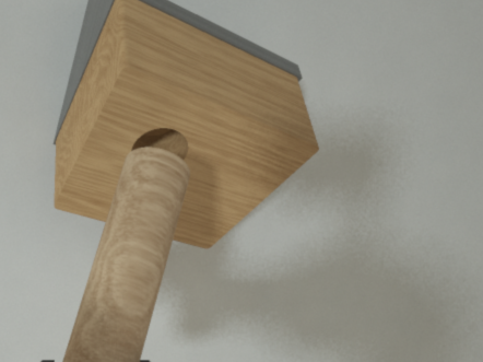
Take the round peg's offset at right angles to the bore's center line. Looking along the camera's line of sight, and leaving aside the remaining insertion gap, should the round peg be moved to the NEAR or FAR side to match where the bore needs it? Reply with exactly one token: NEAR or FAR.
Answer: FAR
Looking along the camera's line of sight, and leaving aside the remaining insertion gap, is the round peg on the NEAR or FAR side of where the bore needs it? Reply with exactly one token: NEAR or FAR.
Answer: NEAR
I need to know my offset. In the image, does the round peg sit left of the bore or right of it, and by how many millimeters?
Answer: Left of it, 1.8 mm
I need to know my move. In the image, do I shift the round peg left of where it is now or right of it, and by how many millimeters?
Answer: Right of it, 1.8 mm
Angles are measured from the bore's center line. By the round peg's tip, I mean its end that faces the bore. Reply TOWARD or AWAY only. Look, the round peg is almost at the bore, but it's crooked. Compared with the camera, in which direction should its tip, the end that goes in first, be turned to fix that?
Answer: AWAY
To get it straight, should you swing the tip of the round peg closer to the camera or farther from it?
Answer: farther
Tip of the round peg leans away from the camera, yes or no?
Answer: No
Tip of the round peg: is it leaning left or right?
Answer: Right.
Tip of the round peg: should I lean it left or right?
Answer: Left.
